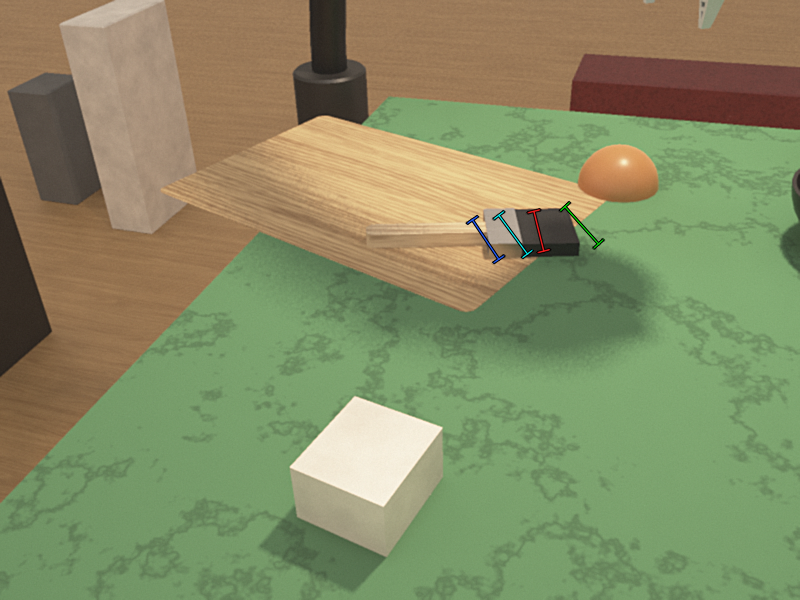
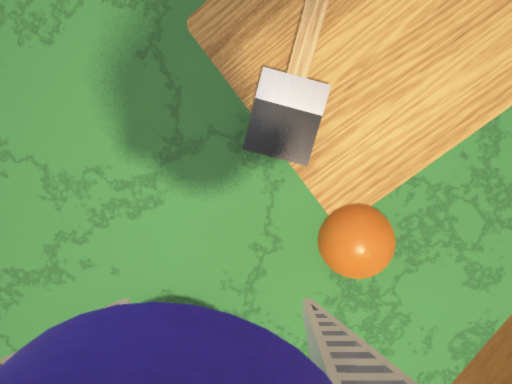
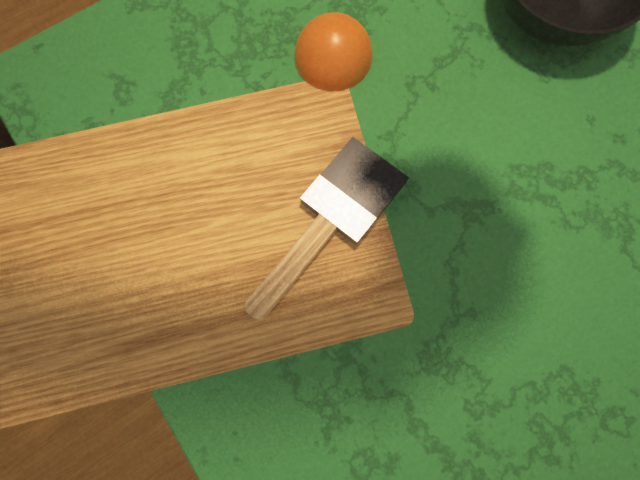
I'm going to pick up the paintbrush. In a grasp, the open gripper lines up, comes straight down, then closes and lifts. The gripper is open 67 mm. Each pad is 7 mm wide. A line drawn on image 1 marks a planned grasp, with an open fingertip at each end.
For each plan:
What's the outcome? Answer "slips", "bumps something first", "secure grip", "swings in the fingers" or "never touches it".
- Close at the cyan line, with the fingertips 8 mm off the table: bumps something first
